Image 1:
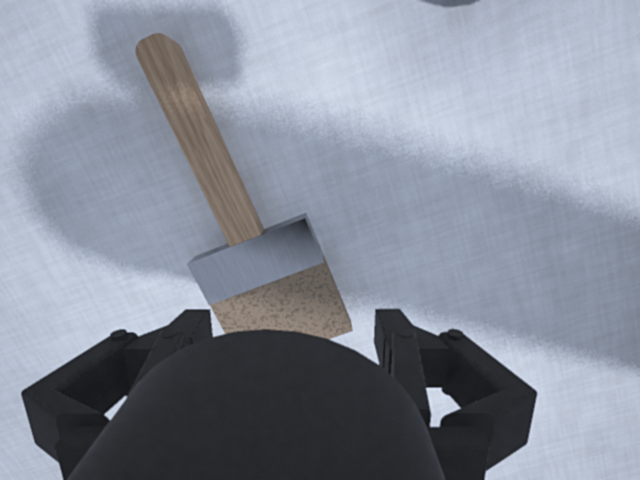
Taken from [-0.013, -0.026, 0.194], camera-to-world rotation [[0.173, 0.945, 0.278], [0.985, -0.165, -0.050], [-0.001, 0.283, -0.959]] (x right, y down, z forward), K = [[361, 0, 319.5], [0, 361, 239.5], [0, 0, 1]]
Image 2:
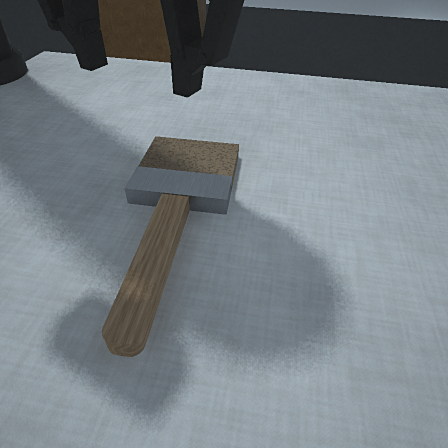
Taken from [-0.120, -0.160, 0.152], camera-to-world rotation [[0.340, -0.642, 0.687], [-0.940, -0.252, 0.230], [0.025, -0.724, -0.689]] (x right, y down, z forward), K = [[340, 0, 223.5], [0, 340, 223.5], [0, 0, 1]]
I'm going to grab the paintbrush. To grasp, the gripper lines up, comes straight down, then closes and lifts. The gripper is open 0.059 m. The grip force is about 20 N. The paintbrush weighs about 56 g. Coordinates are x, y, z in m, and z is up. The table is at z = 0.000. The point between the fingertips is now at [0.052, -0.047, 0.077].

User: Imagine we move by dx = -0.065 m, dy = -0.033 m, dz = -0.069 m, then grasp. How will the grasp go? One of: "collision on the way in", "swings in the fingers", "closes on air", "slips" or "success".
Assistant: success

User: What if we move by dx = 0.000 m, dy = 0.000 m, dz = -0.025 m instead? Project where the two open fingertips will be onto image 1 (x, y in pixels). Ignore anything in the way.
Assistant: [228, 296] and [365, 296]

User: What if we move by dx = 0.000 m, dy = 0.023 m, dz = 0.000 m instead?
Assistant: [274, 316] and [438, 315]

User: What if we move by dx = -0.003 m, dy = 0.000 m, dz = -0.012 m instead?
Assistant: [218, 304] and [369, 304]

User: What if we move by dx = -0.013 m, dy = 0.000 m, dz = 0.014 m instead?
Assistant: [188, 310] and [374, 310]
